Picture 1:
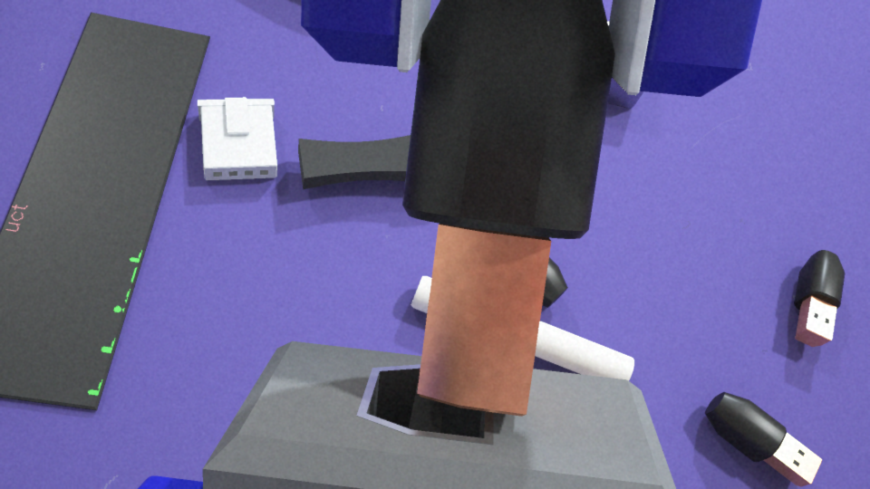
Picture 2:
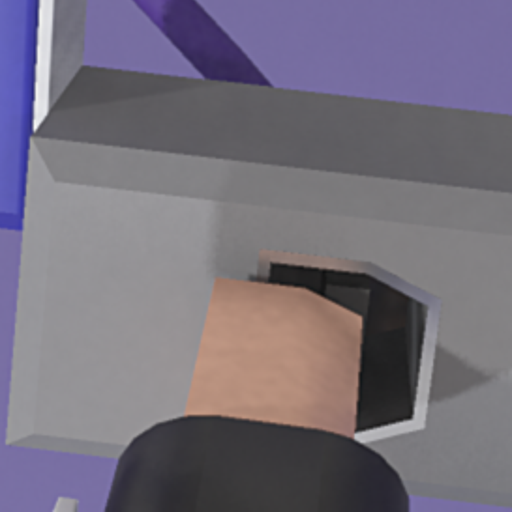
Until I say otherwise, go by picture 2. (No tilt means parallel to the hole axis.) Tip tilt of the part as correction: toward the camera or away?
As correction, the tip should be tilted 11° away from the camera.
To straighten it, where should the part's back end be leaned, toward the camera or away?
It should be leaned toward the camera.
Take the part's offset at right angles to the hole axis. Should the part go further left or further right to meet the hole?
right
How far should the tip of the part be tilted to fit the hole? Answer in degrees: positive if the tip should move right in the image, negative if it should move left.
-2°
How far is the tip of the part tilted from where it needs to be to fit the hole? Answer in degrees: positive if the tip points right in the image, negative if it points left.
+2°
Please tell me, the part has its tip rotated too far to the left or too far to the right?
Too far to the right.
